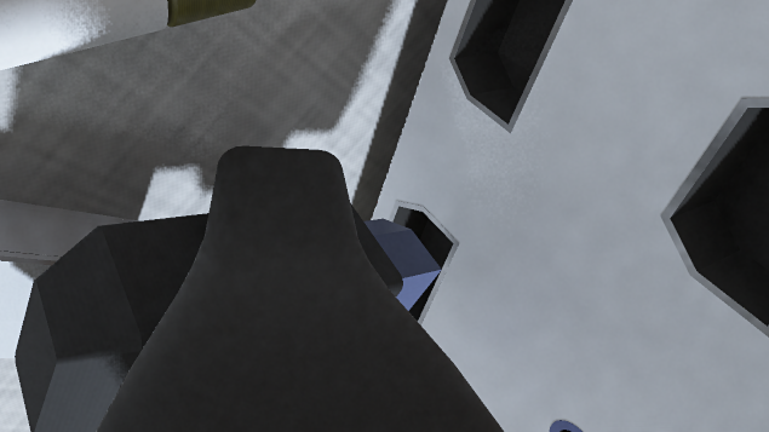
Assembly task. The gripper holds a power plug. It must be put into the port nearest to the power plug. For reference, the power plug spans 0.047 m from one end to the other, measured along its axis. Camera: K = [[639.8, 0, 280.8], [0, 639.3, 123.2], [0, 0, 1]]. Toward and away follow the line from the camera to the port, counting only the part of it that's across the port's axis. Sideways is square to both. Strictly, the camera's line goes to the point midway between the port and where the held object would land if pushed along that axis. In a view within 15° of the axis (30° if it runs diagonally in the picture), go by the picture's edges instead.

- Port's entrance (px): [409, 261]
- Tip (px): [384, 279]
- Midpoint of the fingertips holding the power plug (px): [272, 273]
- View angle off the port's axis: 53°
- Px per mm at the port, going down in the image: 6.7
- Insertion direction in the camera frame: [0.86, -0.15, 0.49]
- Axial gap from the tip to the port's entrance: 9.6 mm
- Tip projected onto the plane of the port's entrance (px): [435, 262]
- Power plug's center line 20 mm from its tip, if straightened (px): [259, 323]

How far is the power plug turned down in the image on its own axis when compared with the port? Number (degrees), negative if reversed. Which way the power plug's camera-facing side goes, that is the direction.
7

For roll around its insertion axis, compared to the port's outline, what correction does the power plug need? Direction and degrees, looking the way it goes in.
Counterclockwise 7°

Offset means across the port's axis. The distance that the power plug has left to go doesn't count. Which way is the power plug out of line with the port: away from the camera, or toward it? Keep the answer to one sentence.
It is out of line toward the camera.

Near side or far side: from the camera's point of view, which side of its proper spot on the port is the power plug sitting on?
Near side

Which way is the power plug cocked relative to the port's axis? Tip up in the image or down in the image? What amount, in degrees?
5° down

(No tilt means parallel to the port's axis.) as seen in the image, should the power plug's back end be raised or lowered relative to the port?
it should be lowered.

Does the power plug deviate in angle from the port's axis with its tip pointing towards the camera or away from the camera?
Away

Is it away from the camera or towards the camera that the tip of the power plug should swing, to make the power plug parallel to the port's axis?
Towards
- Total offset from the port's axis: 6.1 mm
